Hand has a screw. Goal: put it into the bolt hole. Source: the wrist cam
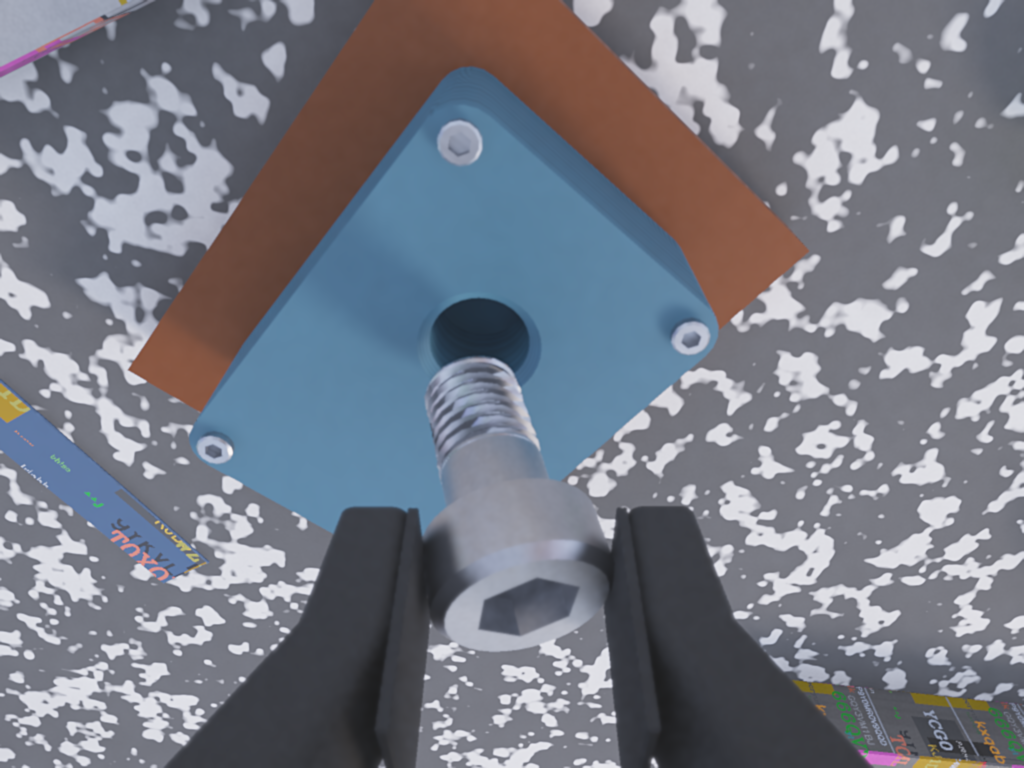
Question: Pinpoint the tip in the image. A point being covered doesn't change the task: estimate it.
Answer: x=470, y=389

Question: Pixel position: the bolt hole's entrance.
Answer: x=479, y=348

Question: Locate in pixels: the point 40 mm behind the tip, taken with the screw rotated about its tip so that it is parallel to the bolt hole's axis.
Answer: x=456, y=572

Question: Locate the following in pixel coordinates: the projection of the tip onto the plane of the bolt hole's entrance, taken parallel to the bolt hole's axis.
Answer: x=472, y=366

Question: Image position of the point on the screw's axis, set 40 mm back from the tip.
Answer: x=526, y=602

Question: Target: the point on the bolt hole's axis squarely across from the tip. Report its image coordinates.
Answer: x=477, y=370

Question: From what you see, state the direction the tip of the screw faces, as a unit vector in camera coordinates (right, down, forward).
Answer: [-0.23, -0.68, 0.70]

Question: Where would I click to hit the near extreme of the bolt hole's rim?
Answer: x=482, y=303

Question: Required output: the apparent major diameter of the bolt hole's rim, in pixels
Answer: 101 px

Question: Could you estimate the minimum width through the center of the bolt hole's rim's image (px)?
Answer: 87 px

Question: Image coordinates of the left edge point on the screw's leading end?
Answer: x=427, y=393

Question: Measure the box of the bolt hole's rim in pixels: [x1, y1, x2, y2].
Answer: [428, 303, 529, 390]

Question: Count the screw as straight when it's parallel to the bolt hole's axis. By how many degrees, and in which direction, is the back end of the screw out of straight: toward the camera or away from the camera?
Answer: 10°, away from the camera

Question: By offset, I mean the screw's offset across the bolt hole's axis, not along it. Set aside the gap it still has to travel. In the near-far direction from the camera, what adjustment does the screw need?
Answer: Move it nearer the camera.

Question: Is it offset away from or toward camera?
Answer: Away

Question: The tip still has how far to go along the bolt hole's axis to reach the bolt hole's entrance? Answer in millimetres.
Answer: 7.2 mm

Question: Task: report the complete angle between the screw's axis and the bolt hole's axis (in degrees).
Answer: 17 deg
